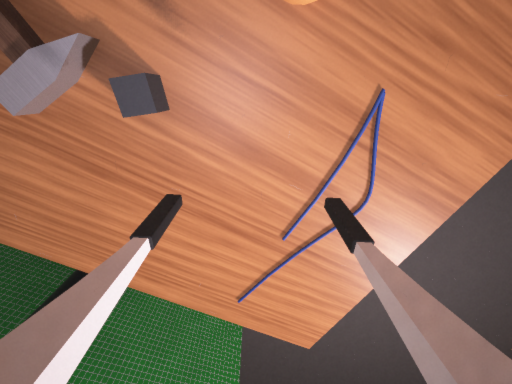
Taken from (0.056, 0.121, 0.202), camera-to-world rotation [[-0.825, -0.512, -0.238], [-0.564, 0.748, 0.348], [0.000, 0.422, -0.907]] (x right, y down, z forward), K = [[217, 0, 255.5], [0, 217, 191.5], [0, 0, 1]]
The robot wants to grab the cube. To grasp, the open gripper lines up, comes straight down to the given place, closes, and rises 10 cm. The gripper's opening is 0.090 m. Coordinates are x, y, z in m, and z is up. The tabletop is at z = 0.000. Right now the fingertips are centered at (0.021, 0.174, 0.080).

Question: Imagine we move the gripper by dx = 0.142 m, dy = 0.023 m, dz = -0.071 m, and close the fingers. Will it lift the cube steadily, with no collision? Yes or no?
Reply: No

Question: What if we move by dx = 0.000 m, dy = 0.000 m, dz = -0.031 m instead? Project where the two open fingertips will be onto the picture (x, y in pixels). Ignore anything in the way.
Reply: (195, 180) and (312, 183)

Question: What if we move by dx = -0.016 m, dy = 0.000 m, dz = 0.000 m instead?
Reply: (205, 212) and (343, 215)

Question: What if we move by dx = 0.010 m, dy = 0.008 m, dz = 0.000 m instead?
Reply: (162, 200) and (304, 203)

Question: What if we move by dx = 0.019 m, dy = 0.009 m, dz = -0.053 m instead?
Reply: (176, 167) and (282, 170)
